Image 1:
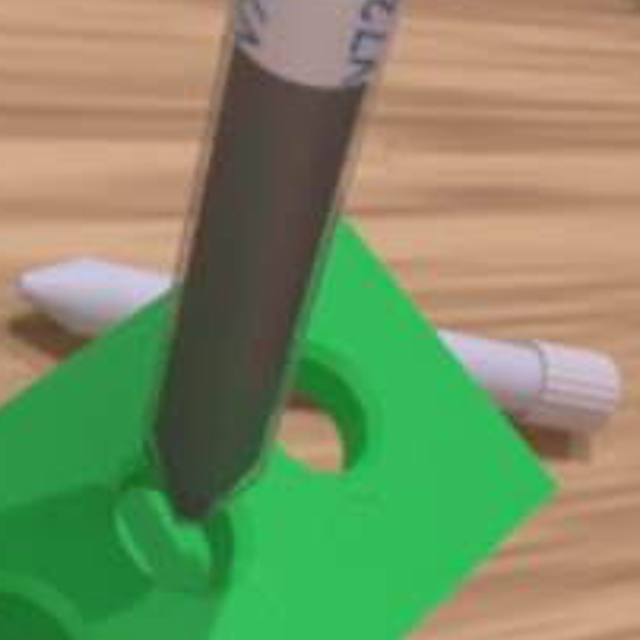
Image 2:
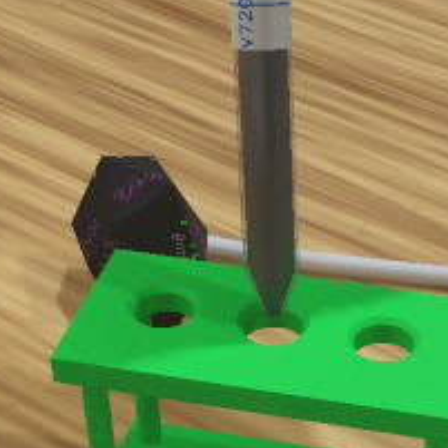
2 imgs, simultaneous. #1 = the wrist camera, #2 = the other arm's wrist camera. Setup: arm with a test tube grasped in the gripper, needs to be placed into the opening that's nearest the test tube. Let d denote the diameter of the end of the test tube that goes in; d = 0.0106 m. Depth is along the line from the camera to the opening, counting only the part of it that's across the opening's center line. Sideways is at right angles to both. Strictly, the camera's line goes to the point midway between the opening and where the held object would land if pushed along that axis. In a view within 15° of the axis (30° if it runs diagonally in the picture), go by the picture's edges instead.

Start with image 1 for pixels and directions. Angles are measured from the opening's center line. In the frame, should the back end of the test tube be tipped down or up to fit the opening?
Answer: down

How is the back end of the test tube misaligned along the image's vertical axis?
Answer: Tilted up

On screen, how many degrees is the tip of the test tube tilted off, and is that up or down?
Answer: 20.2°, down

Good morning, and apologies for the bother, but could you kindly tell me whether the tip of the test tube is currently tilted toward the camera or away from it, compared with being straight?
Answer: Away

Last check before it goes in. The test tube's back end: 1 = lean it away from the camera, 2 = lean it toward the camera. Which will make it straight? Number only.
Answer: 1
